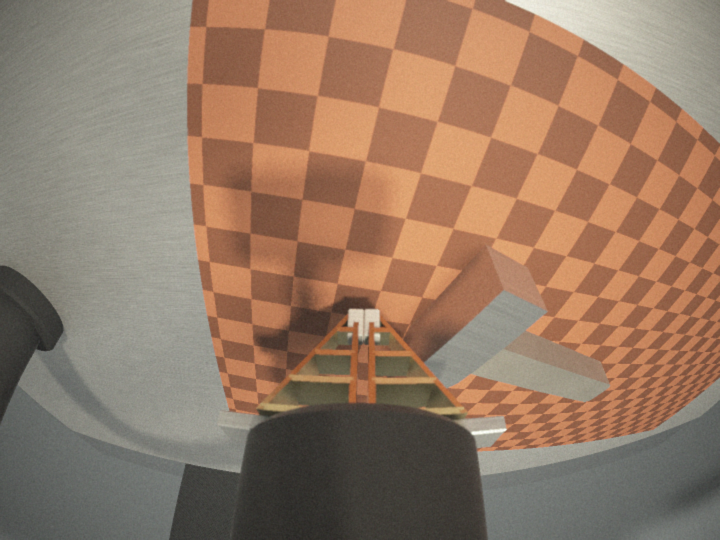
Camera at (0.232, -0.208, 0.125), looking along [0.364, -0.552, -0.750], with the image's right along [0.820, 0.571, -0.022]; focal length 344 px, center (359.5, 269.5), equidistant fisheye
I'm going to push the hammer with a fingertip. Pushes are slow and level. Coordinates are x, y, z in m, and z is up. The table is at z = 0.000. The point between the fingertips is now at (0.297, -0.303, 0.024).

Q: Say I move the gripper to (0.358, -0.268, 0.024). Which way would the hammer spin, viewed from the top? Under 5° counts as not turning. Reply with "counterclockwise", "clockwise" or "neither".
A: clockwise

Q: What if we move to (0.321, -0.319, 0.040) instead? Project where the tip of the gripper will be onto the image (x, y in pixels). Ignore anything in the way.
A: (382, 376)

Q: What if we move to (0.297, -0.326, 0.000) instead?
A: (339, 304)

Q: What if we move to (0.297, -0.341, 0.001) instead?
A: (324, 319)
